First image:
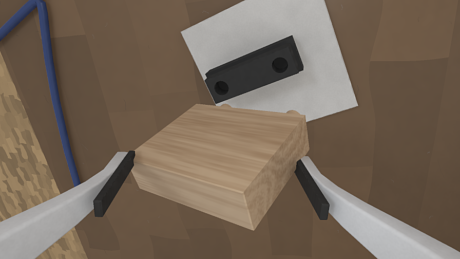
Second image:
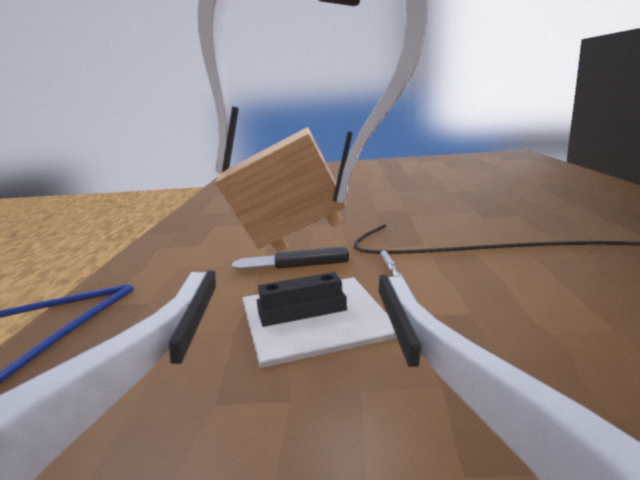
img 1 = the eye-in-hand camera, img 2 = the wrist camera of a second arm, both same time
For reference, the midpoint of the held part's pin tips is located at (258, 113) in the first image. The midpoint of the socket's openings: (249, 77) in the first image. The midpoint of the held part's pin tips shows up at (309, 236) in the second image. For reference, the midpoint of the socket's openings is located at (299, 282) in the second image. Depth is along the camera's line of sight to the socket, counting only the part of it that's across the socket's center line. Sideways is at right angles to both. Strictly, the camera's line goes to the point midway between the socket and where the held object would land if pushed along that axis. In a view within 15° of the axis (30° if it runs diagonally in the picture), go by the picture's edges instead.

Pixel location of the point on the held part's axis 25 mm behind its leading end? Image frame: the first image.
(230, 141)
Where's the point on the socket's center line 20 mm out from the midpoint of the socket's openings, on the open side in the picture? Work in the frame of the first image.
(243, 87)
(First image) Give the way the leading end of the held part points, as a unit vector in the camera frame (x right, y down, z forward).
[0.55, -0.52, 0.65]
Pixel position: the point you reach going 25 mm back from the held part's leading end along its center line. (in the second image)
(289, 202)
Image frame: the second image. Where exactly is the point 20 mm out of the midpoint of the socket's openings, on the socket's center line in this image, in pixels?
(297, 254)
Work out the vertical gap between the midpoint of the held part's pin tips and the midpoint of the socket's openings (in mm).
35
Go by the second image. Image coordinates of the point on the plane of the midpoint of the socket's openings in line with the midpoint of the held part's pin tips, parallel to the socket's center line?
(313, 287)
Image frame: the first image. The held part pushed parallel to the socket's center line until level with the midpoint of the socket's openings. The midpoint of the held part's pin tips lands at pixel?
(266, 91)
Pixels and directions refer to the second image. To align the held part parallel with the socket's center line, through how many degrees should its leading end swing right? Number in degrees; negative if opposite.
-24
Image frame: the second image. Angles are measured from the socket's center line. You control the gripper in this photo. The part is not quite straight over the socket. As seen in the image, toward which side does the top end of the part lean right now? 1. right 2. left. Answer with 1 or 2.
2
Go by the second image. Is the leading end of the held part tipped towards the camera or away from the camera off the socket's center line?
Away
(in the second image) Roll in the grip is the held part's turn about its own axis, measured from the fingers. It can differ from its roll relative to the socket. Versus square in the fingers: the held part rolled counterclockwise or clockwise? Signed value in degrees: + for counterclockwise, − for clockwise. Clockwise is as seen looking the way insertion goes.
19
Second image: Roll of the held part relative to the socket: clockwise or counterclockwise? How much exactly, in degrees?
15° clockwise
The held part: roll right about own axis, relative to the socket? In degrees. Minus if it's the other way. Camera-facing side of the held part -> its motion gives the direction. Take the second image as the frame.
-15
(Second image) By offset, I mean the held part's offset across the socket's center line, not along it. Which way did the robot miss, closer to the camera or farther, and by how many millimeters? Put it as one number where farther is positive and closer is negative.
-10 mm
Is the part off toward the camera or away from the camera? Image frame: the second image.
toward the camera
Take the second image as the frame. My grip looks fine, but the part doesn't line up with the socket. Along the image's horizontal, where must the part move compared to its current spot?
To the left of it.
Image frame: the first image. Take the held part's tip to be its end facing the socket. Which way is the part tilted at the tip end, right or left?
Right
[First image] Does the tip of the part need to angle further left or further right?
Further left
